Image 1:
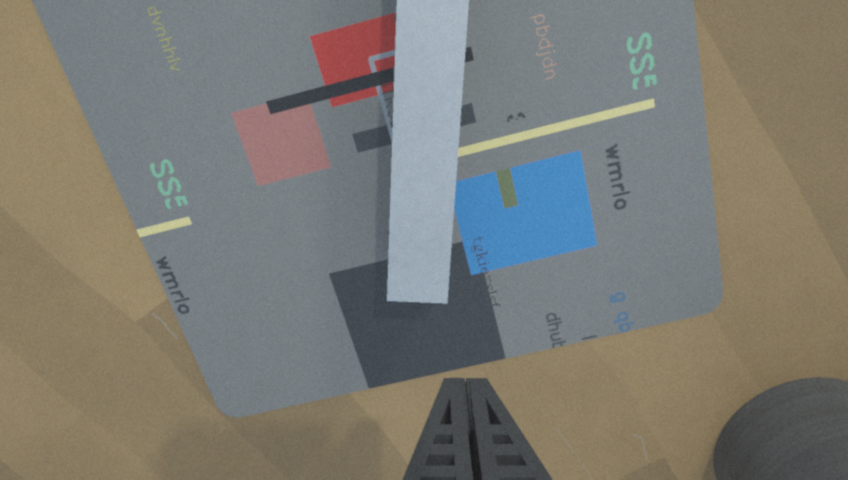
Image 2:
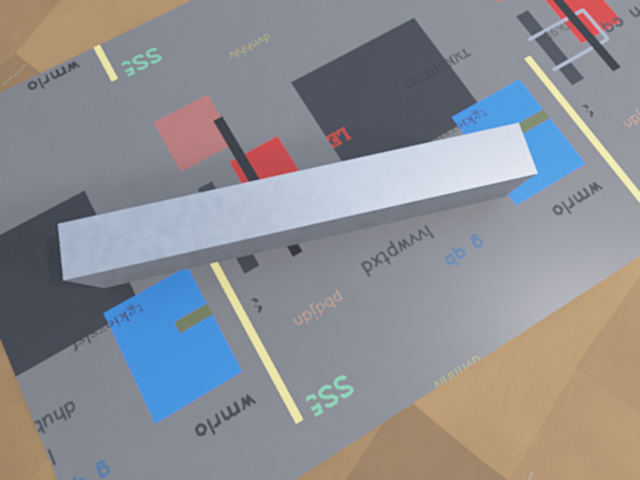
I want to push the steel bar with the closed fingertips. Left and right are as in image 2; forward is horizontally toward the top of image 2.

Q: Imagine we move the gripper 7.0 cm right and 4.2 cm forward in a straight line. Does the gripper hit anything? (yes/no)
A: no
